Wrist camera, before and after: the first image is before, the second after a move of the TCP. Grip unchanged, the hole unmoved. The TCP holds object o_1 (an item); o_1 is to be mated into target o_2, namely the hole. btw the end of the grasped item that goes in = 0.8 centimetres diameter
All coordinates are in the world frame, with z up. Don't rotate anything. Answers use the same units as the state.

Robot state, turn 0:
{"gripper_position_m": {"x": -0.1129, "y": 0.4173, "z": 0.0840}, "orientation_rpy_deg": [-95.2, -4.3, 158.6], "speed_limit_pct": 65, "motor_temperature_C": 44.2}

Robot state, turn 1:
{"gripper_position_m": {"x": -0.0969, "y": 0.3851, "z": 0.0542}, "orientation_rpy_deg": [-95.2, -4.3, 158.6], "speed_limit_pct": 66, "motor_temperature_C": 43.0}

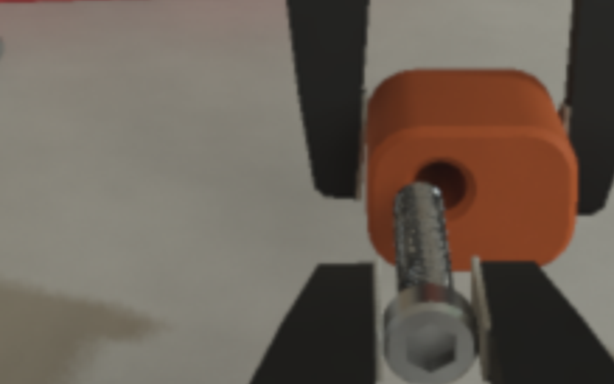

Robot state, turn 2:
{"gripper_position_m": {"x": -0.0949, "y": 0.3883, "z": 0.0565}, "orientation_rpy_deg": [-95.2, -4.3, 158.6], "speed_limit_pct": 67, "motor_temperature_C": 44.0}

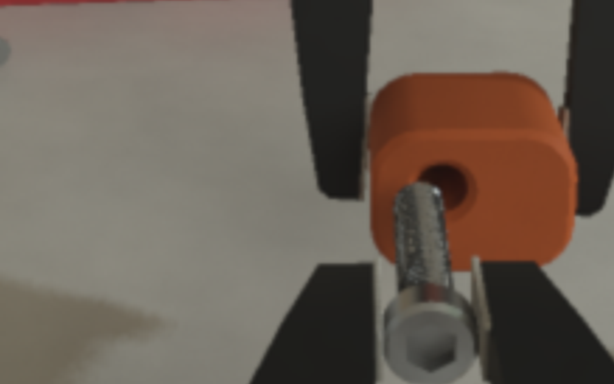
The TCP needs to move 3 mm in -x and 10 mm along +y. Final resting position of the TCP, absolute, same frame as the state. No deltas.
{"x": -0.0979, "y": 0.3983, "z": 0.0565}
